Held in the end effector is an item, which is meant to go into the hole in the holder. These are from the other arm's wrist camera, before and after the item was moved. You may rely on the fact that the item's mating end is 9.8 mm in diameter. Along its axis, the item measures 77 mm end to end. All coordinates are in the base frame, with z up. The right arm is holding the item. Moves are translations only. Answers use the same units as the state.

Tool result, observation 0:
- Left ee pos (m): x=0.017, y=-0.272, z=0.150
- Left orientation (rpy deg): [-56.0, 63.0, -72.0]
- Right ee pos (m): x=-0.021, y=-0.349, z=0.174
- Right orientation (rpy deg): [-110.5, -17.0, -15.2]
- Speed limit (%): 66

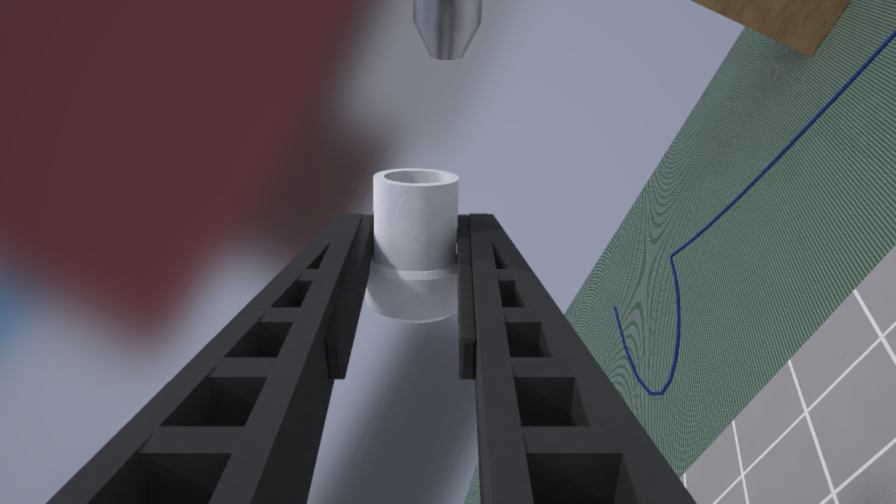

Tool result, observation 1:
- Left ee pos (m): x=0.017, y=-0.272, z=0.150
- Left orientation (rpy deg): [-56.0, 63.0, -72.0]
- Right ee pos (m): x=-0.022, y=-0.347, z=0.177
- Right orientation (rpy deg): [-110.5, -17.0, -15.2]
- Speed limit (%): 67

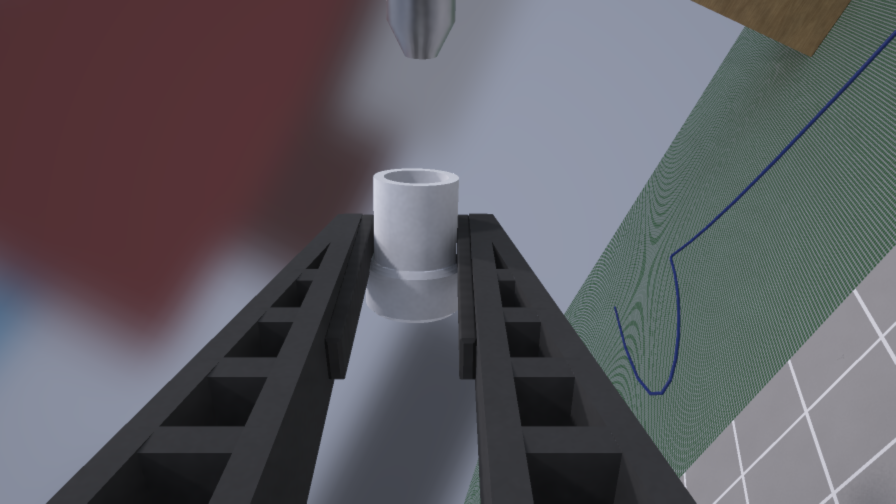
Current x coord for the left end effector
0.017 m
